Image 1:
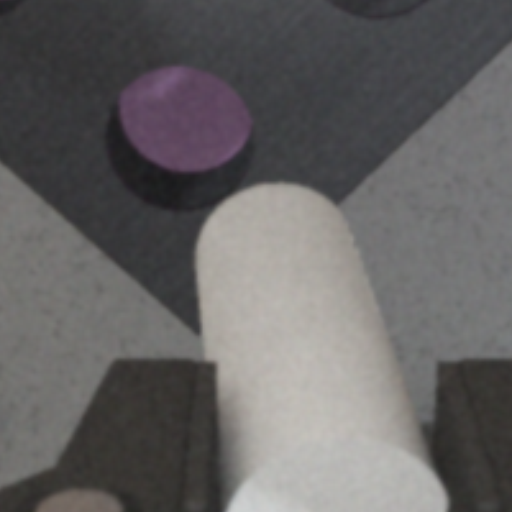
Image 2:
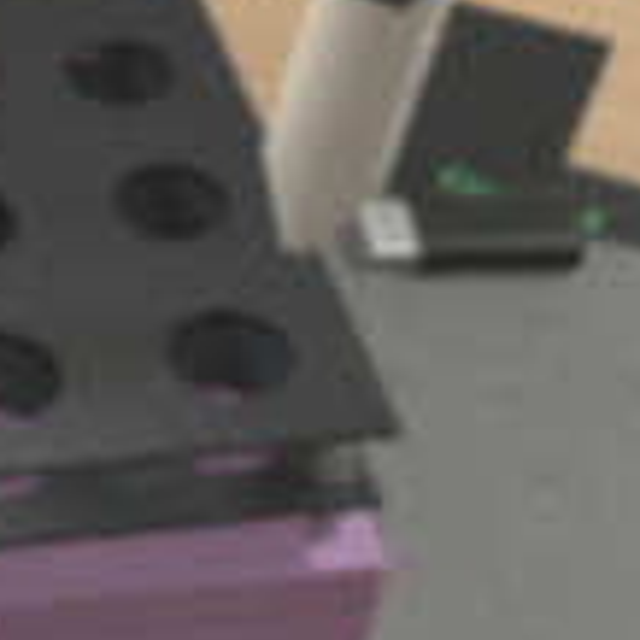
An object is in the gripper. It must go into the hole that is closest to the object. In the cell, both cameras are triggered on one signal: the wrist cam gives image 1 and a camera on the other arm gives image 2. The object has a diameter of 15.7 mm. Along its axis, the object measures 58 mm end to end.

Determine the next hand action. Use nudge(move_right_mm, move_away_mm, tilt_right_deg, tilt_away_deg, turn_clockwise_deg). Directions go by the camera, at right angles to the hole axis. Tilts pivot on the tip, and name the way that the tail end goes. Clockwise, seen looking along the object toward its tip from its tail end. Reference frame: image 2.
nudge(-6.1, -8.1, -6, -3, 0)

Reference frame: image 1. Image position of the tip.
(262, 201)

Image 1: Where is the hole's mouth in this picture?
(180, 140)

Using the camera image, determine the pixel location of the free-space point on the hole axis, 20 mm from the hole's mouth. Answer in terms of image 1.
(168, 193)

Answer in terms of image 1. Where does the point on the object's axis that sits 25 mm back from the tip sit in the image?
(286, 308)

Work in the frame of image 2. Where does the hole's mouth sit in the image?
(229, 353)

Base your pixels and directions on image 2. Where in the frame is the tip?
(296, 243)

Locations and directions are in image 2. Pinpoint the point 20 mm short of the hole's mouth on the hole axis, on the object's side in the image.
(248, 245)

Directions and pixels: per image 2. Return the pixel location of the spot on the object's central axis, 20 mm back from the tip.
(336, 126)

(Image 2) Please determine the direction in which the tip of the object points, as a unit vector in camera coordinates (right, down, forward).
[-0.10, 0.74, 0.66]

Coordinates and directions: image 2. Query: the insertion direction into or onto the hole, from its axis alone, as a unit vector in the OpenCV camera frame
[0.01, 0.73, 0.68]

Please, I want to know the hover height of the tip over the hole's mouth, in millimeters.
14.8

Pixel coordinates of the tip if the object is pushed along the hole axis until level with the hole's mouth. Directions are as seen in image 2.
(280, 322)

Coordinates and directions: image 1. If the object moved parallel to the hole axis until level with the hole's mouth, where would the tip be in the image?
(262, 162)

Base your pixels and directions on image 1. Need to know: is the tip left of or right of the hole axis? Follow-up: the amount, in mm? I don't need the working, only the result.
10.0 mm right

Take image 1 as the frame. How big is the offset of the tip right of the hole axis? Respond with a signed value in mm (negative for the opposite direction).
10.0

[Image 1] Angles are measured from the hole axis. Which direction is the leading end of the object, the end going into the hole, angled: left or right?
left
